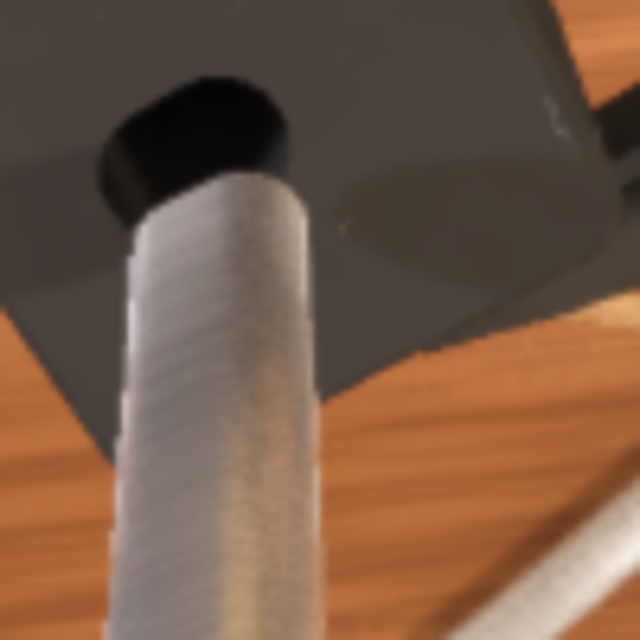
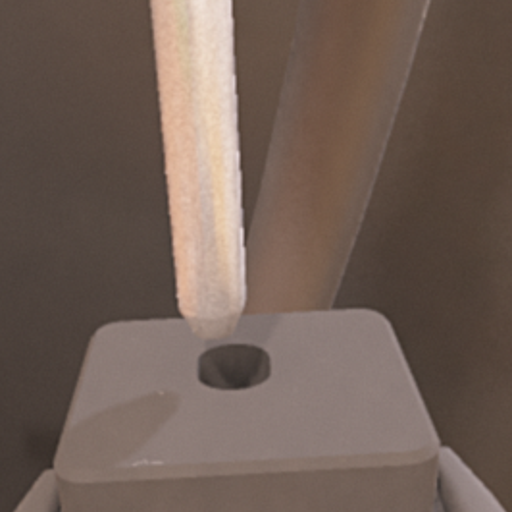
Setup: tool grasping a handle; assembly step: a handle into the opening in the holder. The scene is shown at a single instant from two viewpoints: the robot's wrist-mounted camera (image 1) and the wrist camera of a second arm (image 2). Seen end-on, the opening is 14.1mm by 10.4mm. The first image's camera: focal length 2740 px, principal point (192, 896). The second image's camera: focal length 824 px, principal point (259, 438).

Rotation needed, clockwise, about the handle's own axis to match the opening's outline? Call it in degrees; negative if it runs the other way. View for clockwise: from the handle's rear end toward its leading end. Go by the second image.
-3

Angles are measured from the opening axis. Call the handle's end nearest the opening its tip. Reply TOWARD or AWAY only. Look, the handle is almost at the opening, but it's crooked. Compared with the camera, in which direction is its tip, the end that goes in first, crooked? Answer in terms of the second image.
TOWARD

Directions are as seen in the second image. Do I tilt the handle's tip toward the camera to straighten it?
No.

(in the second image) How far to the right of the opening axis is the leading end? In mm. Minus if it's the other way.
-2.2

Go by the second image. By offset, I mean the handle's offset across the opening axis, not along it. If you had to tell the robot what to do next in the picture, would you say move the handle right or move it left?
I'd say move it right.

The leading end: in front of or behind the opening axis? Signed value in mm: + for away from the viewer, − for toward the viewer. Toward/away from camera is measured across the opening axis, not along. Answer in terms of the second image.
-0.6
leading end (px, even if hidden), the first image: (220, 217)
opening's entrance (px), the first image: (194, 160)
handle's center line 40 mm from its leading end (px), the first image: (216, 517)
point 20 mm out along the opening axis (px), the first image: (200, 283)
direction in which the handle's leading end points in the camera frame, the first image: [0.01, -0.63, 0.78]
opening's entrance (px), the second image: (233, 365)
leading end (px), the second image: (214, 328)
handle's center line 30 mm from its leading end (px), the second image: (197, 88)
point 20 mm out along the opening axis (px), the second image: (225, 224)
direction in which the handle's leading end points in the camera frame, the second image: [0.04, 0.86, 0.50]
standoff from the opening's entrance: 6.1 mm
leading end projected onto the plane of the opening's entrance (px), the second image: (217, 368)
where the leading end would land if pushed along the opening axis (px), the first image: (218, 182)
